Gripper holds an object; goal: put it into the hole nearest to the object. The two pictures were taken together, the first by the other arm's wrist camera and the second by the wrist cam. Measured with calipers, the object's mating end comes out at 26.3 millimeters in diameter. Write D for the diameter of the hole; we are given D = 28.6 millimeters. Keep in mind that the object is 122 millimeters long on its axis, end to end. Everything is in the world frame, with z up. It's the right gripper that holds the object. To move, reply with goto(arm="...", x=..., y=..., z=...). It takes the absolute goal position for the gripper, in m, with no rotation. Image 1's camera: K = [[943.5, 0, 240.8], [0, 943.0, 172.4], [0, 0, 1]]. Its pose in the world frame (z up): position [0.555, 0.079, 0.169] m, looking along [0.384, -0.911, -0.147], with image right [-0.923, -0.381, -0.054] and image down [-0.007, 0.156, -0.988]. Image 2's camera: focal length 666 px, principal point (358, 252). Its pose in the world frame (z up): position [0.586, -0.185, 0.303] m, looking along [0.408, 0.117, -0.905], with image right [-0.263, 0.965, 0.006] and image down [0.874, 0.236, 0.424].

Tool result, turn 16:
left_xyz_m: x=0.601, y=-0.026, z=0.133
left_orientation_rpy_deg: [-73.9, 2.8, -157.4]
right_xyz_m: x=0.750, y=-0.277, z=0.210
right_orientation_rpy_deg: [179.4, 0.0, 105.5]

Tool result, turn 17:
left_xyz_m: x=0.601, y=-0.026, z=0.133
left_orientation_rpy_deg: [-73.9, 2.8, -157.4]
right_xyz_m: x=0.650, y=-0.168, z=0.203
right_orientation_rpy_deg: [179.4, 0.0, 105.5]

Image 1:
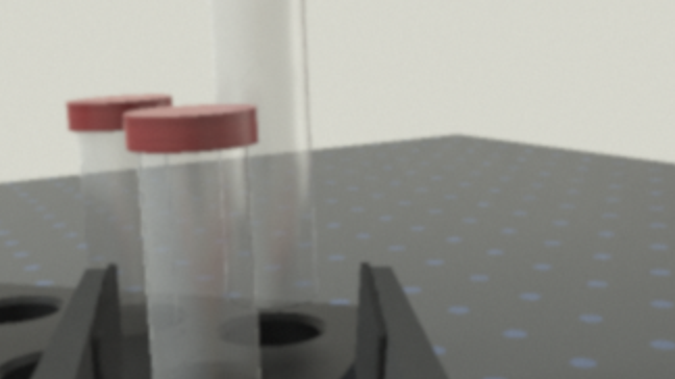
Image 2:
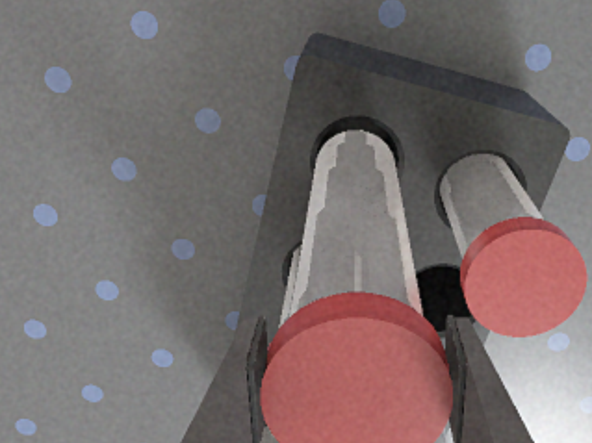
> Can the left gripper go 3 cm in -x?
goto(arm="left", x=0.571, y=-0.026, z=0.133)

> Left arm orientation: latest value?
[-73.9, 2.8, -157.4]
